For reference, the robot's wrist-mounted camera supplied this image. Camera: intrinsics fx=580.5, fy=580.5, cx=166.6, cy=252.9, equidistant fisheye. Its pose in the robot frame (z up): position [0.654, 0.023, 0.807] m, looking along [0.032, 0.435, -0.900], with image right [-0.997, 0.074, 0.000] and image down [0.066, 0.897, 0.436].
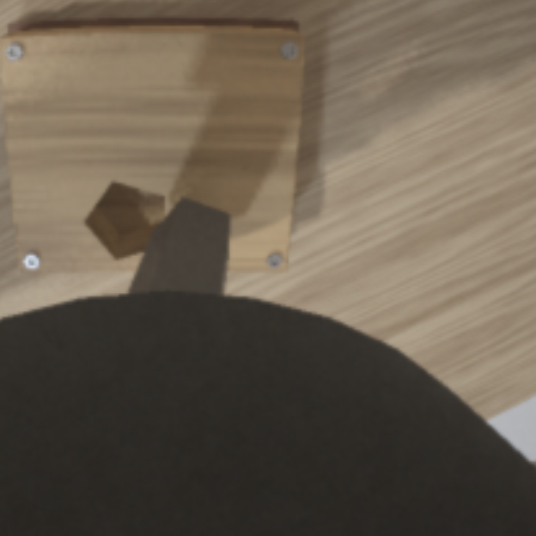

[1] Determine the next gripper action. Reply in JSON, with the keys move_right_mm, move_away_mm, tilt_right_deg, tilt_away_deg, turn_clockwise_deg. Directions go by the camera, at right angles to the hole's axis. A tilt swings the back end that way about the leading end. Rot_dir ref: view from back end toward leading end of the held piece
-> {"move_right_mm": -22.8, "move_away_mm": 1.1, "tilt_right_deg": 8, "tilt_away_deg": -1, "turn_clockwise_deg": 0}

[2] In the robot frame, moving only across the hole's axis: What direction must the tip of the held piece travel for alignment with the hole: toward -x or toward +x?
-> +x

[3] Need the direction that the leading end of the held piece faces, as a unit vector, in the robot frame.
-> [-0.15, 0.00, -0.99]

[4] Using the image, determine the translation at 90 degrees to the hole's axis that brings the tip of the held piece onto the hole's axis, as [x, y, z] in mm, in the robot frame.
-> [22.8, -1.2, 0.0]

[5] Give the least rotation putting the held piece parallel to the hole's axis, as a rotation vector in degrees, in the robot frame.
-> [0, -9, 0]

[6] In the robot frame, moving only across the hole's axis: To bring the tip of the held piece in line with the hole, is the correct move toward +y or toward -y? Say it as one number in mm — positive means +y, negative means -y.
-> -1.2

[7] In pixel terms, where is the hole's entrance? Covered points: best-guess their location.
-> (128, 221)

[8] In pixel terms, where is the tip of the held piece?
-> (195, 234)

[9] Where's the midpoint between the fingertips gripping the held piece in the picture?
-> (167, 317)

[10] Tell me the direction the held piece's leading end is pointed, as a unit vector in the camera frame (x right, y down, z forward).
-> [0.15, -0.44, 0.89]

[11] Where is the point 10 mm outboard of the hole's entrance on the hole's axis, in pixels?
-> (126, 233)

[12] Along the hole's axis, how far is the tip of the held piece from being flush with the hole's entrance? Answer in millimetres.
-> 12.3 mm

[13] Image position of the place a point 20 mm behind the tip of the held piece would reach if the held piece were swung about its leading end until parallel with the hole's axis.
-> (198, 262)

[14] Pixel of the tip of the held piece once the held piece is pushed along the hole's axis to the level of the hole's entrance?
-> (193, 220)
